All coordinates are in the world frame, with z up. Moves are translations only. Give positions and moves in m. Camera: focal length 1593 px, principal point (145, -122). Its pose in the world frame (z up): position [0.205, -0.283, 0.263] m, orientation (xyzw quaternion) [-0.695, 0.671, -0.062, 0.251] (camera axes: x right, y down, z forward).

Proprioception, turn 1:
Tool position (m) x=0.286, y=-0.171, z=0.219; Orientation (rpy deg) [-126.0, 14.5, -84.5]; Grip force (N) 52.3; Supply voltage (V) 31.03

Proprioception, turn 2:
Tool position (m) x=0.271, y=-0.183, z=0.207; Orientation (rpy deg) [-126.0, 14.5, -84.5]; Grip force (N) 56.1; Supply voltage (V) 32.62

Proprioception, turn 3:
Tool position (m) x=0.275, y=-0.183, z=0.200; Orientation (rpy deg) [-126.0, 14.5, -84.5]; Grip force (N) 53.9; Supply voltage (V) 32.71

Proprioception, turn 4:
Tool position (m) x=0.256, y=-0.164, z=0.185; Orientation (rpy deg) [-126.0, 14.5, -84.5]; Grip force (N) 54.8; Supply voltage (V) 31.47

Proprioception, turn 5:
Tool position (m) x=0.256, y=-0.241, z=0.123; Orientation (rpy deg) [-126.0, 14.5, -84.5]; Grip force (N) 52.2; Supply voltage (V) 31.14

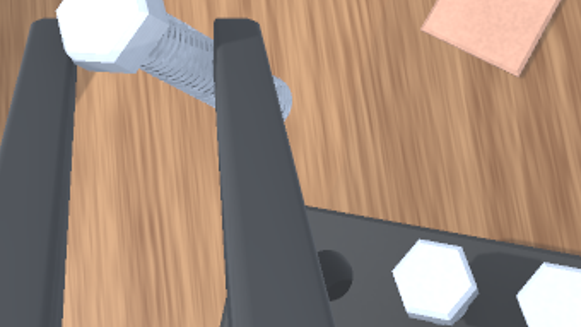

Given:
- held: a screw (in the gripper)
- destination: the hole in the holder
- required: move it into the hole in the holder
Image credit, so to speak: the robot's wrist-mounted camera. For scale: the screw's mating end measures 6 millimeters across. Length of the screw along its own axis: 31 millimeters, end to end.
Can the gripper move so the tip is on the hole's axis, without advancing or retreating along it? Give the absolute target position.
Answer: x=0.251, y=-0.239, z=0.123

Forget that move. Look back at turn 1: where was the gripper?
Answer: x=0.286, y=-0.171, z=0.219

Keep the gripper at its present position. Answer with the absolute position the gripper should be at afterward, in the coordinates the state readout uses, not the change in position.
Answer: x=0.256, y=-0.241, z=0.123
